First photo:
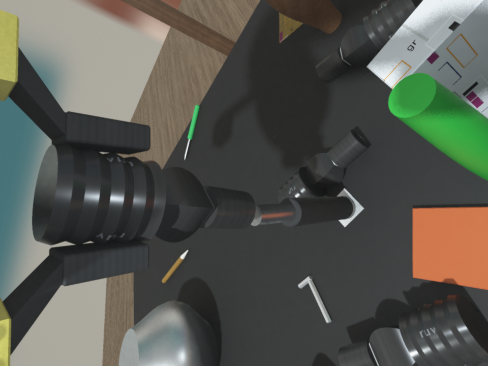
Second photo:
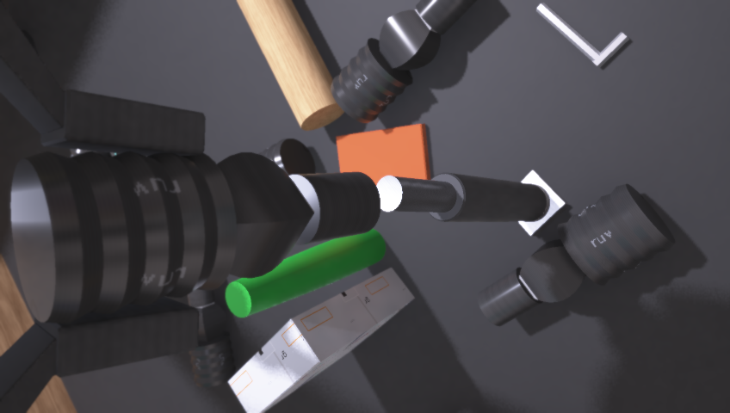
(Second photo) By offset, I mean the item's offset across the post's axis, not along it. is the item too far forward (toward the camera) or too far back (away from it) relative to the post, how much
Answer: too far back, 2 mm

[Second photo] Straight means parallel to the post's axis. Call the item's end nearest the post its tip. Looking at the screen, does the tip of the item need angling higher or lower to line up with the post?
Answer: Lower

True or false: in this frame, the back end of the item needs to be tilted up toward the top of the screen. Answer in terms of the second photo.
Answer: True

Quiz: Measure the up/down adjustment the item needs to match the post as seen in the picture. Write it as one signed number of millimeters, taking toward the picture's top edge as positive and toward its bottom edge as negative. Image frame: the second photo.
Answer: +3 mm

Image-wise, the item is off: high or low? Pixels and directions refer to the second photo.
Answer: Low

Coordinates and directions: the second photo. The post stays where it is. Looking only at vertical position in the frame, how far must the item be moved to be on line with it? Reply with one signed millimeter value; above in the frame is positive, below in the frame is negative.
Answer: +3 mm
